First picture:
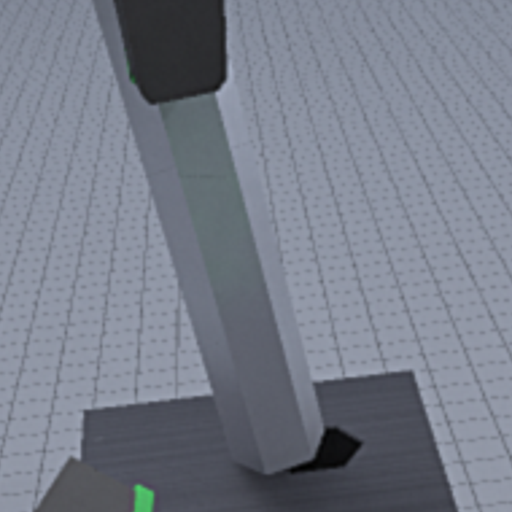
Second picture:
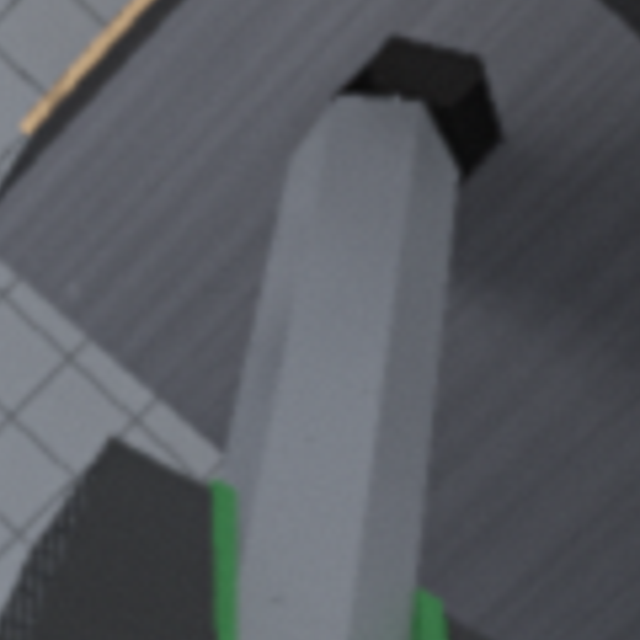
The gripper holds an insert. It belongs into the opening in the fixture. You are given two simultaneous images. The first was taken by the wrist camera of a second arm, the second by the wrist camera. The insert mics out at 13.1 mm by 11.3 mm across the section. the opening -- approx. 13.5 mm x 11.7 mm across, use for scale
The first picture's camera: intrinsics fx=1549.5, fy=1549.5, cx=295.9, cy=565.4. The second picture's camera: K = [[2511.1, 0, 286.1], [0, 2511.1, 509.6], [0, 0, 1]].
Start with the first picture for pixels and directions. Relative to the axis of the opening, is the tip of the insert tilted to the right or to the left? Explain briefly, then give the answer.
Tip at (278, 444)
30 mm back along its center line: (224, 251)
If it were straight, that would be at (254, 235)
The difference has a component of 31.4 px to the left
At about 8.08 px/mm, that's 31.4 / 8.08 = 3.9 mm
Its back end leans asin(3.9 / 30) = 7° that way, so its tip points to the right
So: right

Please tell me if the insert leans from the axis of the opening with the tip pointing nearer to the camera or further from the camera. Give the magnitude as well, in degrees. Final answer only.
6° further

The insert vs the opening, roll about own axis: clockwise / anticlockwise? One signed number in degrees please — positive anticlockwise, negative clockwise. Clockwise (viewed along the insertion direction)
+10
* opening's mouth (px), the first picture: (314, 448)
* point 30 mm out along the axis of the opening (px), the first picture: (292, 239)
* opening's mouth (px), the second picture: (417, 119)
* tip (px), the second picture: (374, 164)
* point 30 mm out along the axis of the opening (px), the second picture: (400, 247)
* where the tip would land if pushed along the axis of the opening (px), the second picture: (375, 160)
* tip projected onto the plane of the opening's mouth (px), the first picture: (279, 452)

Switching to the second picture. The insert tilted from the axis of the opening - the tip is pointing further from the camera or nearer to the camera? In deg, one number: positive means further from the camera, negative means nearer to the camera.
-9

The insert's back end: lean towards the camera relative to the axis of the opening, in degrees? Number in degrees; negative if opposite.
-9
